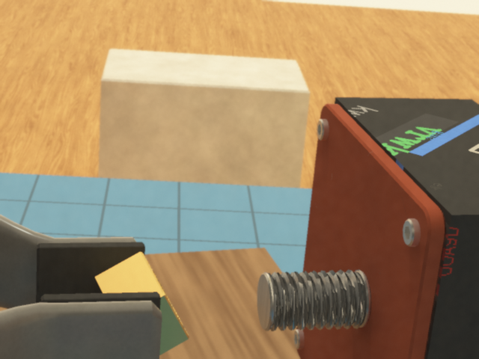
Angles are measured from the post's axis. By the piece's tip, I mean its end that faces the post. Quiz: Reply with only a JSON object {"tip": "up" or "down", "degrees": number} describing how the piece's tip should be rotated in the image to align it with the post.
{"tip": "down", "degrees": 27.8}
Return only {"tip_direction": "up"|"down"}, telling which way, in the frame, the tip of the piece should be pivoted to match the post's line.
{"tip_direction": "down"}
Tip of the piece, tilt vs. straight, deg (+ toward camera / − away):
9.1°
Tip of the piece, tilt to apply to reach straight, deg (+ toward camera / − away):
-9.1°
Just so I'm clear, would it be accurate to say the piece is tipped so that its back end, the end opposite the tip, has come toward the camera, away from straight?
No
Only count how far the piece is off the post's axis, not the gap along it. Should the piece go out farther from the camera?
No
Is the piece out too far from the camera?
Yes
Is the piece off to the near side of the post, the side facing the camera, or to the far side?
far
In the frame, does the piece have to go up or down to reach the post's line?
It has to go down in the frame.
